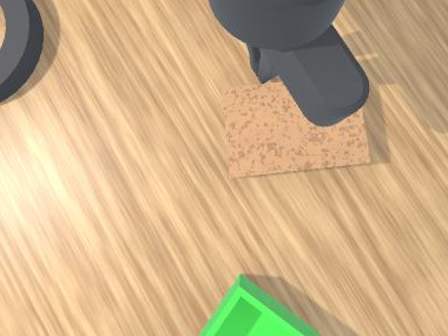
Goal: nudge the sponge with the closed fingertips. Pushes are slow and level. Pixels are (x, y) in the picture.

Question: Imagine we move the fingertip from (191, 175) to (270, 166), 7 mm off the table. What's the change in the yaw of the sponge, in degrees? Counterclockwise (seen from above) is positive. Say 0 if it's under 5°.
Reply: 22
